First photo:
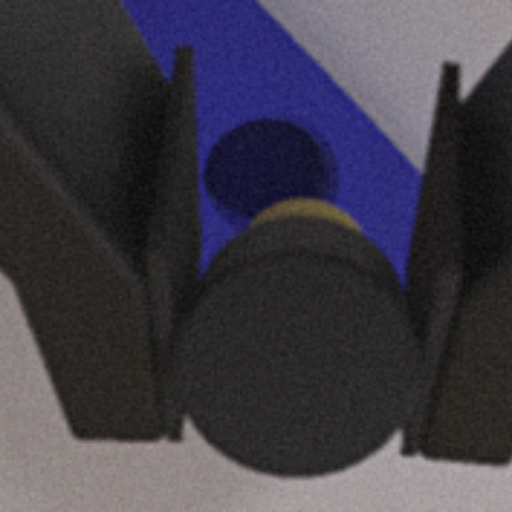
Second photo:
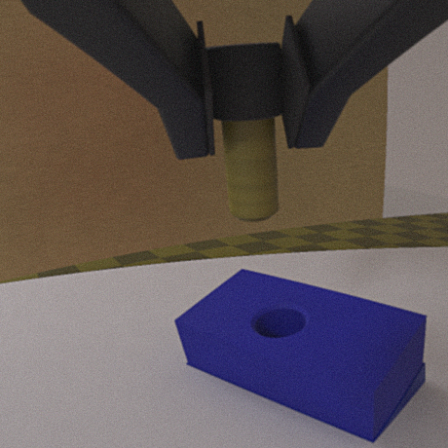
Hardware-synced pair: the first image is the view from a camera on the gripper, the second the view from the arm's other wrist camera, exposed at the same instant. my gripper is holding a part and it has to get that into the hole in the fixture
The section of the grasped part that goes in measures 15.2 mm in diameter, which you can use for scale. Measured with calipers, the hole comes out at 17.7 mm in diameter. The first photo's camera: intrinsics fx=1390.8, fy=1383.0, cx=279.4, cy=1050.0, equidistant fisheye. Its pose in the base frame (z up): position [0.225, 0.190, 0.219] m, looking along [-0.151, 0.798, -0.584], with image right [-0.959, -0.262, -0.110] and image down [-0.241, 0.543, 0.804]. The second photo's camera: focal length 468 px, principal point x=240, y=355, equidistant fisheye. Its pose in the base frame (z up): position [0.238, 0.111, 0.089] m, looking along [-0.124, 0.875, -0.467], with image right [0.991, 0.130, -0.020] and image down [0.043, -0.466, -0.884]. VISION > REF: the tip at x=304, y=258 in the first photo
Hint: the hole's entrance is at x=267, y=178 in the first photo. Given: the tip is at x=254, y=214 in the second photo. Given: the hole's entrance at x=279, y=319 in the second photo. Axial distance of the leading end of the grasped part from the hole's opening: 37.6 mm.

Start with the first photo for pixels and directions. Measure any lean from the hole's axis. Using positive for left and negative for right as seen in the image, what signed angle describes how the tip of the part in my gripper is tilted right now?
-5.8°
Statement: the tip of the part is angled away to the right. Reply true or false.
true
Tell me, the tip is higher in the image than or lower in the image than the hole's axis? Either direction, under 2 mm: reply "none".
lower
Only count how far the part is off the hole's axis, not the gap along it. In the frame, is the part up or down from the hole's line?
It's down from the line in the frame.
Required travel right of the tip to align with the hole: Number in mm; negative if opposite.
-1.8
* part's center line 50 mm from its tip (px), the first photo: x=297, y=362
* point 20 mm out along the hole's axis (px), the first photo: x=277, y=200
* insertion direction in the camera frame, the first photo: [-0.07, -0.70, 0.71]
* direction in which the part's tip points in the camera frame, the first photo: [0.03, -0.69, 0.73]
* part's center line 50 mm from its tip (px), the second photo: x=242, y=51
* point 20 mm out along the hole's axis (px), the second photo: x=271, y=268
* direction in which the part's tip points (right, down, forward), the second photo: [0.07, 0.77, 0.63]
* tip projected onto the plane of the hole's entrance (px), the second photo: x=272, y=314
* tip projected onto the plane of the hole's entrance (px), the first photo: x=280, y=207
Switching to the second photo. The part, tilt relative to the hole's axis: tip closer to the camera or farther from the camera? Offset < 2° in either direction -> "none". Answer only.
none
